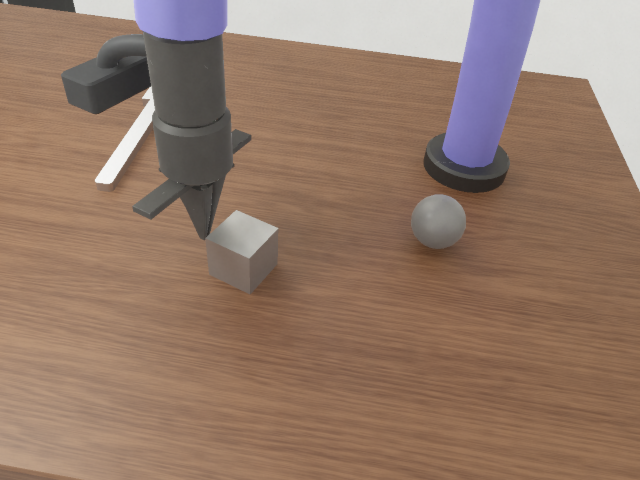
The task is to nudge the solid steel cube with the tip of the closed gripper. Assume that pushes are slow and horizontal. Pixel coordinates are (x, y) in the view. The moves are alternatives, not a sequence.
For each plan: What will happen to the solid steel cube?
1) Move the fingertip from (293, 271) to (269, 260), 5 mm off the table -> It slides, and turns counterclockwise by about 20° (seen from above).
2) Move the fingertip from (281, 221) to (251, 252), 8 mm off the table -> It slides along with almost no turn.
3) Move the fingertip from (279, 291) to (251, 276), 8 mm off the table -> It slides, and turns clockwise by about 10° (seen from above).
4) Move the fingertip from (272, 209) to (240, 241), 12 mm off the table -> It slides, and turns counterclockwise by about 10° (seen from above).
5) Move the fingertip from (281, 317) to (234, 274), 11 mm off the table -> It slides, and turns clockwise by about 35° (seen from above).
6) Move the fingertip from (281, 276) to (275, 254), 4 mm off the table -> It slides, and turns counterclockwise by about 30° (seen from above).
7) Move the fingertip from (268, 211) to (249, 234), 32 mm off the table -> It slides along with almost no turn.
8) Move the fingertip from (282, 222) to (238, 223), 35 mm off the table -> It slides, and turns counterclockwise by about 20° (seen from above).
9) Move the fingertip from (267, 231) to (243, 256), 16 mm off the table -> It slides along with almost no turn.
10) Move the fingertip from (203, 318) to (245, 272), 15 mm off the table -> It slides, and turns counterclockwise by about 10° (seen from above).
